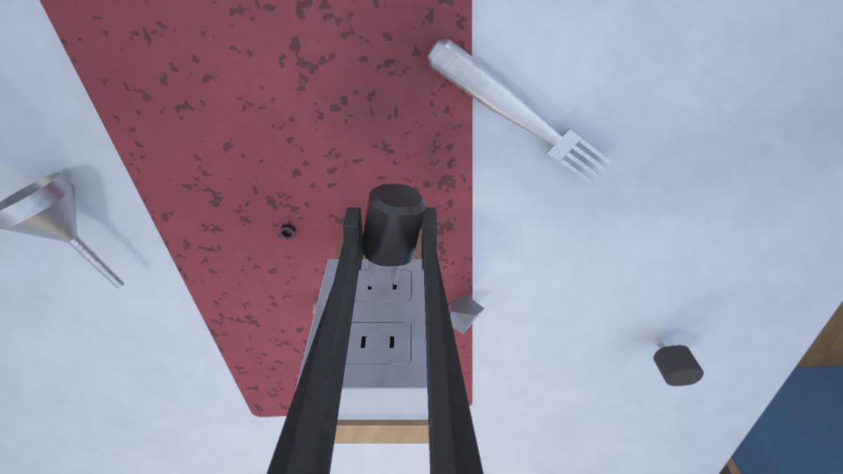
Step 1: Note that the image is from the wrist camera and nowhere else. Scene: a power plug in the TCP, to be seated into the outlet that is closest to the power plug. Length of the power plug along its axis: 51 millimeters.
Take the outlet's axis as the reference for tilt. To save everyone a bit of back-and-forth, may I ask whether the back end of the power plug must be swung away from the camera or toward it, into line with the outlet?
Away
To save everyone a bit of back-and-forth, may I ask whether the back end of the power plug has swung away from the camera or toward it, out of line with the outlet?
Toward
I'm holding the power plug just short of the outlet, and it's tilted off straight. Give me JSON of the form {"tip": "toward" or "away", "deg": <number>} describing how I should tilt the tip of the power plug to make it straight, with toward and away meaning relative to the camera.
{"tip": "toward", "deg": 1.9}
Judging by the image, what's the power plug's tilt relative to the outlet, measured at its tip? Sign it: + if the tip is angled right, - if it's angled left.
-10.7°
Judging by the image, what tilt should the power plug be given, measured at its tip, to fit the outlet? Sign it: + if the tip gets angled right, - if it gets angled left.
10.7°
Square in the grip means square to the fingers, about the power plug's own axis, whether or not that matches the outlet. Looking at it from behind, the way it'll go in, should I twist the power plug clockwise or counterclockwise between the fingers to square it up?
clockwise
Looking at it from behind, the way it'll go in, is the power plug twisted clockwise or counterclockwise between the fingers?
counterclockwise
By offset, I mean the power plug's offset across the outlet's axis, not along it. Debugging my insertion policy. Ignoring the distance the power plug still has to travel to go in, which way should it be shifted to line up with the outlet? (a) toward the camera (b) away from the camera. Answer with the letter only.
b
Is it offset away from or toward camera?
Toward
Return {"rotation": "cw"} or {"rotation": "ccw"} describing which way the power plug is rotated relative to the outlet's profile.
{"rotation": "ccw"}
